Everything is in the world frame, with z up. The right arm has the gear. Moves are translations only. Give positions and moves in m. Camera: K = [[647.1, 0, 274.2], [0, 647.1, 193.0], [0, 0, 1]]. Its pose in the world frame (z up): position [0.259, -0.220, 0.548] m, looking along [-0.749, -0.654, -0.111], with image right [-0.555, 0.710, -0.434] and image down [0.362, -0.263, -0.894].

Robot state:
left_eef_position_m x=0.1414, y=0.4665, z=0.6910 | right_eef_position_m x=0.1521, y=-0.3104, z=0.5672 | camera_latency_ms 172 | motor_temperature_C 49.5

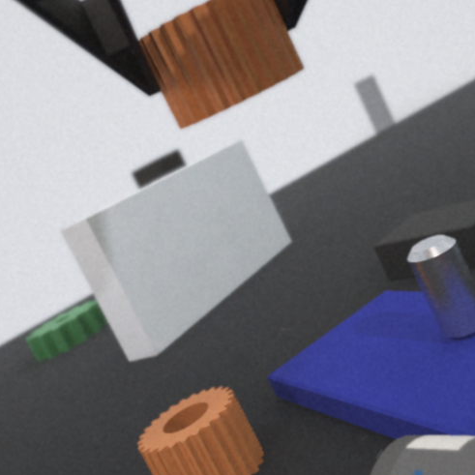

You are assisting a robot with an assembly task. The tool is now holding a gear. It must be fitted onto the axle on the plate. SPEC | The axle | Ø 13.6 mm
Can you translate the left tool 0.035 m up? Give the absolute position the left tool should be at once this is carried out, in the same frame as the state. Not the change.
x=0.1414, y=0.4665, z=0.7260

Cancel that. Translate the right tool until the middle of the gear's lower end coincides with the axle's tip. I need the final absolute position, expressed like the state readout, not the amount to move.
x=0.1115, y=-0.3082, z=0.5127

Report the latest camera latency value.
172 ms
